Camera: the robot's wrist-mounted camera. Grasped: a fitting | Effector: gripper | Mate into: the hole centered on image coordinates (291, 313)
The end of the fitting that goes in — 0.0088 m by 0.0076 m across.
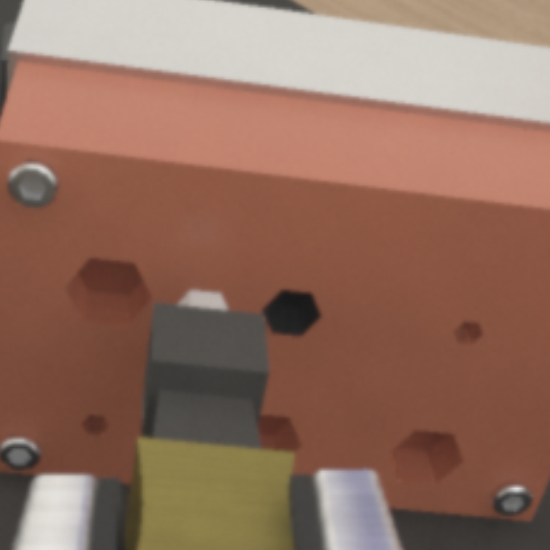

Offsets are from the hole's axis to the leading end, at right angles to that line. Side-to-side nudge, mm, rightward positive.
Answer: 13.2 mm

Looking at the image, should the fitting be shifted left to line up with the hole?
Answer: No

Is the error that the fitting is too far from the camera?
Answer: No
